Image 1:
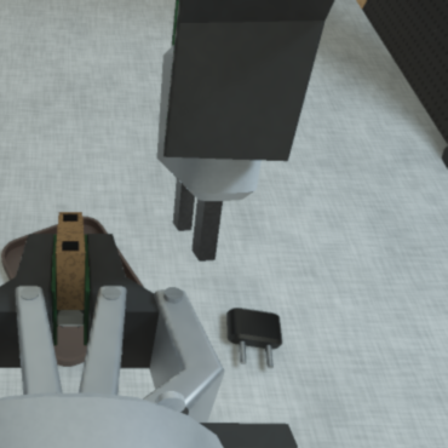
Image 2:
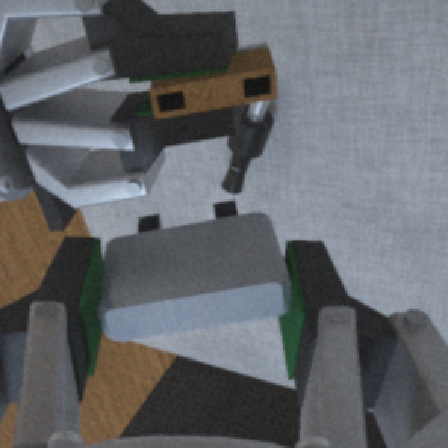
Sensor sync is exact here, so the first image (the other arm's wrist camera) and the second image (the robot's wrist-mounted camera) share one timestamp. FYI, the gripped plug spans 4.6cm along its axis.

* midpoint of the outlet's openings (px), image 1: [70, 230]
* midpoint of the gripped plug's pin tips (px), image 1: [191, 241]
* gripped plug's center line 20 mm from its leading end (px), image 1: [199, 163]
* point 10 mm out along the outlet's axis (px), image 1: [70, 197]
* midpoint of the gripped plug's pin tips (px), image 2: [187, 213]
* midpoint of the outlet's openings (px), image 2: [213, 94]
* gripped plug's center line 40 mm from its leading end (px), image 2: [193, 296]
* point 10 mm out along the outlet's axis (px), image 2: [214, 109]
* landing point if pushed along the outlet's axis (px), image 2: [187, 210]
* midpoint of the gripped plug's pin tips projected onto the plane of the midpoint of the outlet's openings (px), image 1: [190, 247]
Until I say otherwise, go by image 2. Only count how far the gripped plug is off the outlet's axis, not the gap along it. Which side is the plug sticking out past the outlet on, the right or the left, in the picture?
left
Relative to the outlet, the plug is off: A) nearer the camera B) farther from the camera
B
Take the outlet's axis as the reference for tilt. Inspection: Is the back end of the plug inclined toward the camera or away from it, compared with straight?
The back end is inclined 1.8° toward the camera.
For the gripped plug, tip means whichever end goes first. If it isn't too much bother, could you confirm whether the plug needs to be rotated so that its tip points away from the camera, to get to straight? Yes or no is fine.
No
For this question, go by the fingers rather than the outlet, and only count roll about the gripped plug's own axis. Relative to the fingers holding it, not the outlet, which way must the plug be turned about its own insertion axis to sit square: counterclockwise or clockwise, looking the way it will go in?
Clockwise
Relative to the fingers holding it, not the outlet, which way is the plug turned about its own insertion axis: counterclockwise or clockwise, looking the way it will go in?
Counterclockwise
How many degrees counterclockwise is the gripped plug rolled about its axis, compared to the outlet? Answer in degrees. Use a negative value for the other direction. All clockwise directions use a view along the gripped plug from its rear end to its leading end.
0.5
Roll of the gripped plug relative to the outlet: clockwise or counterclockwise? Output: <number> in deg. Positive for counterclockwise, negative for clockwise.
0.5
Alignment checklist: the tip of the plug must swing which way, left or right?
right
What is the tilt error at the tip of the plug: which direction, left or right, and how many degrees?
Left, 3.0°
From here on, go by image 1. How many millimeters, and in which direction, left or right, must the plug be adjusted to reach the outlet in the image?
33.3 mm, left
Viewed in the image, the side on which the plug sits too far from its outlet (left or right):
Right
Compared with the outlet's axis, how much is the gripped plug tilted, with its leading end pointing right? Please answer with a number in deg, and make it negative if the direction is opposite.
1.7
